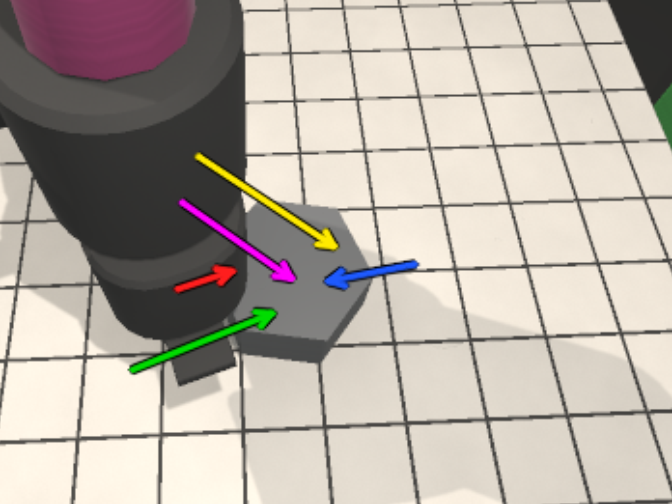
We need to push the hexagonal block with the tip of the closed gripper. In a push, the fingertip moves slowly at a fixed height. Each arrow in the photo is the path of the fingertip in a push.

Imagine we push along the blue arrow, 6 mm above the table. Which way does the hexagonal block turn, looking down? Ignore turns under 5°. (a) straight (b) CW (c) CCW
a
